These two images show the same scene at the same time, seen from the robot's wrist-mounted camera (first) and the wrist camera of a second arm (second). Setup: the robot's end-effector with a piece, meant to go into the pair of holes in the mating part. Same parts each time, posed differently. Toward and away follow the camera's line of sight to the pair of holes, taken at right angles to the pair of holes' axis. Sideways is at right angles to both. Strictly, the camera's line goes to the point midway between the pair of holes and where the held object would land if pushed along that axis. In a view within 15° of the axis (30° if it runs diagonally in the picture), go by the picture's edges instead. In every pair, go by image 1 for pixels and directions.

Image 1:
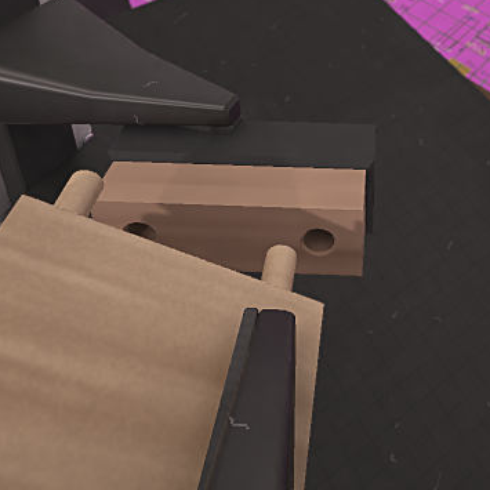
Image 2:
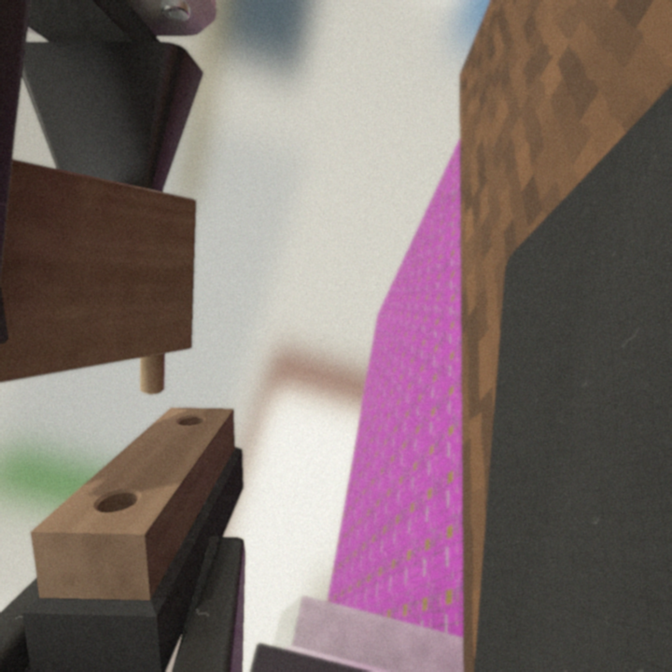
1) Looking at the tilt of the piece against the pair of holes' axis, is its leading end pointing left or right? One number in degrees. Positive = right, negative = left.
-2

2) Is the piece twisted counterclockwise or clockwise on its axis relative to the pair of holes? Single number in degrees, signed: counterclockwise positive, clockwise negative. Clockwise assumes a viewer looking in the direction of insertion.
-28

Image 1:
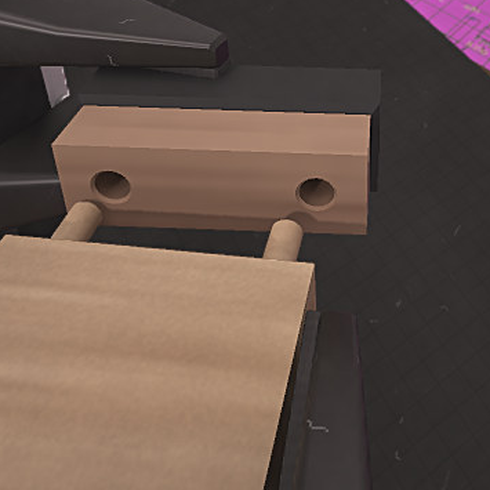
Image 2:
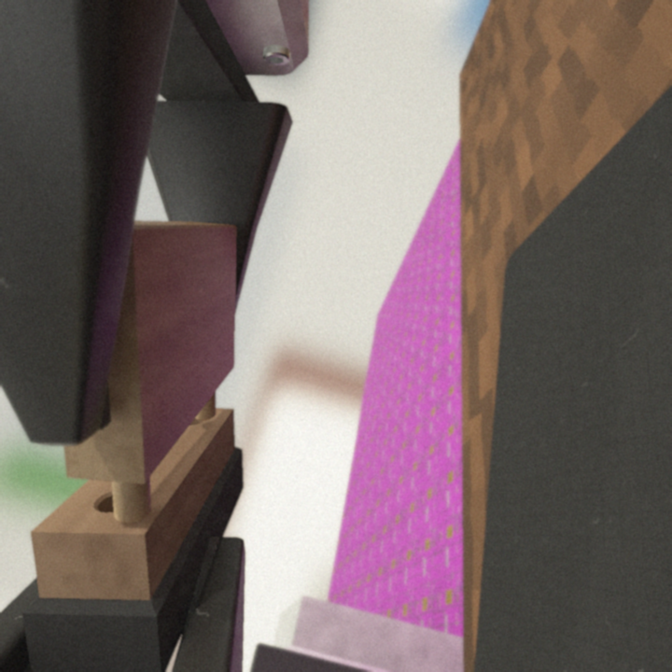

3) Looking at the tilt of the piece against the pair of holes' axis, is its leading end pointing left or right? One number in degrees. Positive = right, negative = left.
2

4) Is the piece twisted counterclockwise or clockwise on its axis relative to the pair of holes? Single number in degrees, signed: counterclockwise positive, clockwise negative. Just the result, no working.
0

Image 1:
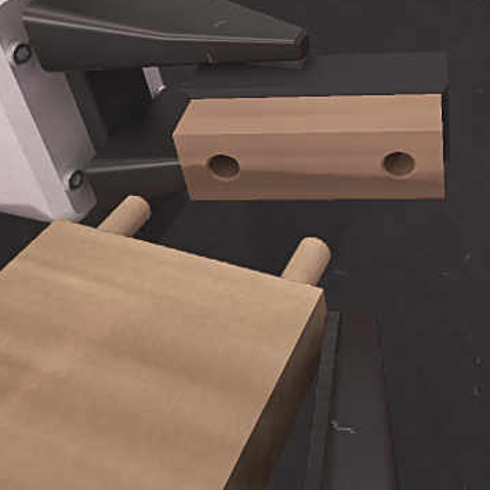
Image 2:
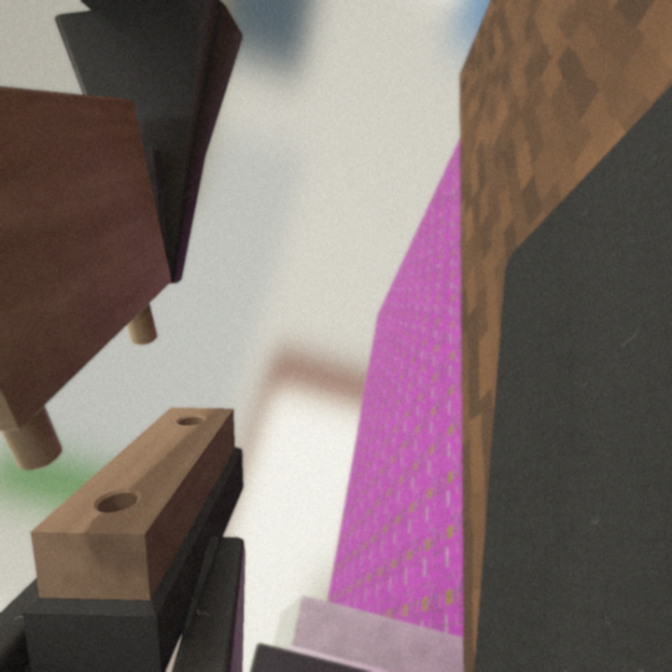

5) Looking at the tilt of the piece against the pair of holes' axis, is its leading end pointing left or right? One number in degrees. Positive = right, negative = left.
16

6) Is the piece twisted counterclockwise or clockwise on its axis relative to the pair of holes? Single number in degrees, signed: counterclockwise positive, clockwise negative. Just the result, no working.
1

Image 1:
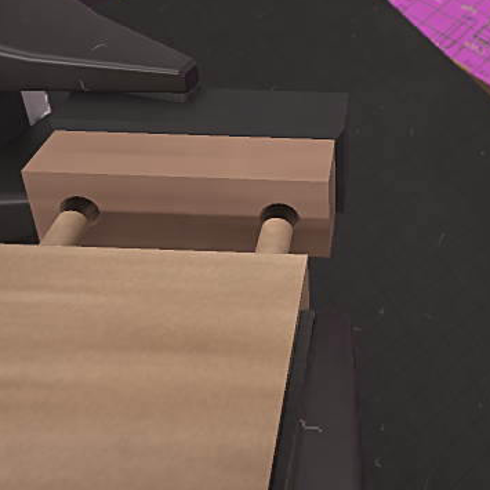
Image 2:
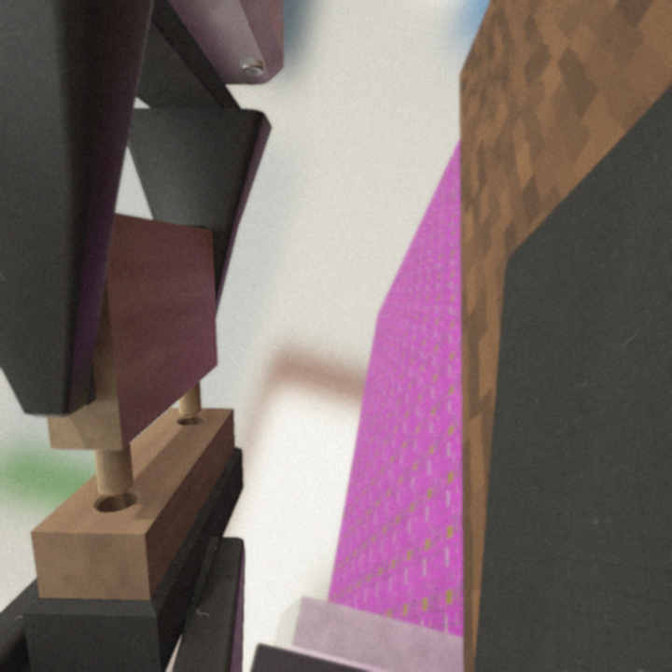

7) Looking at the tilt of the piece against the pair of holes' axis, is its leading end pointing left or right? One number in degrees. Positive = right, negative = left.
0

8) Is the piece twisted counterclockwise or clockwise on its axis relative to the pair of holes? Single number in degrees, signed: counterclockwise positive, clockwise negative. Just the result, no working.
0

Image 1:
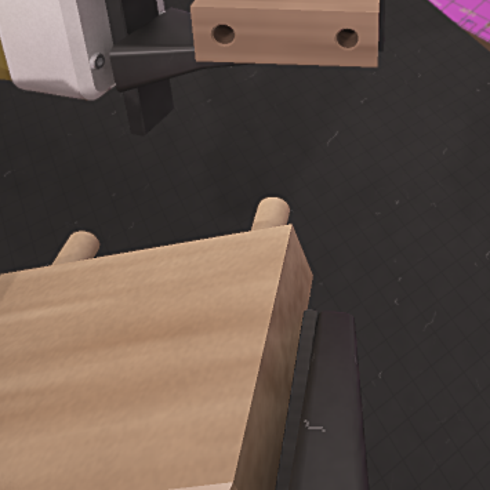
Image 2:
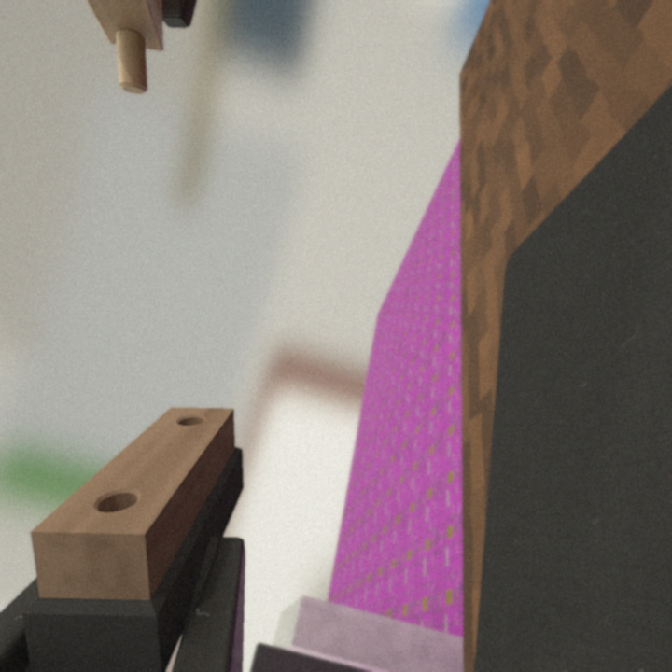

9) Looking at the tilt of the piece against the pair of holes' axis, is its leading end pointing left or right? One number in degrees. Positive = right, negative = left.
0

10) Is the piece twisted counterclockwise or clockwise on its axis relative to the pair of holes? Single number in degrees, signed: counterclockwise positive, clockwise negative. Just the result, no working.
16

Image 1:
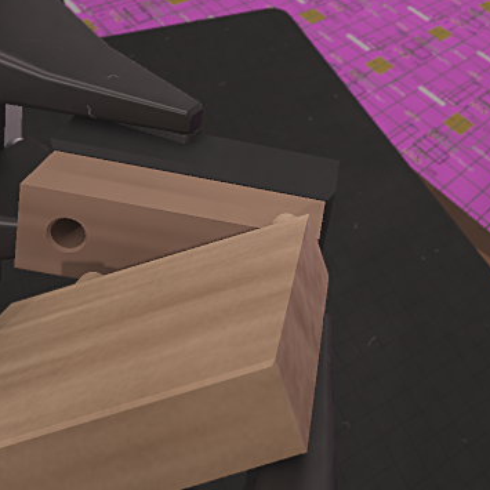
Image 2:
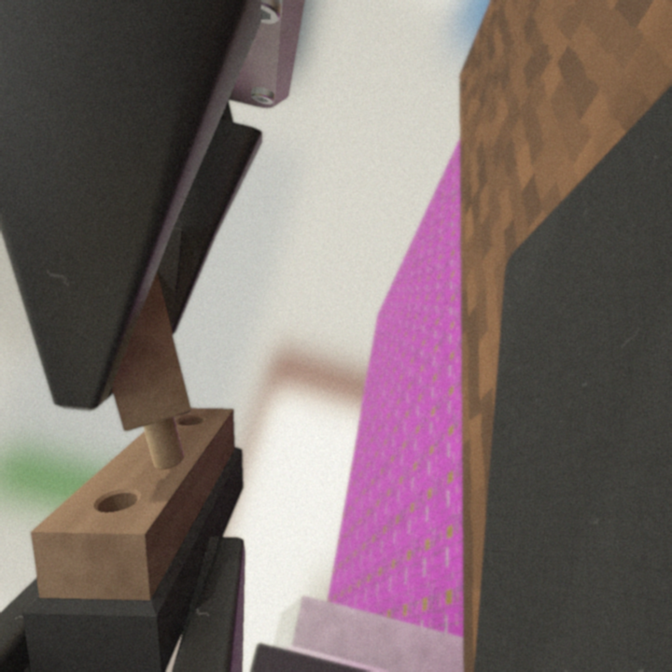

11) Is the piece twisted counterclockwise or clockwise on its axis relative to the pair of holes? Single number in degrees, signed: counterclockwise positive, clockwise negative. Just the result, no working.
29
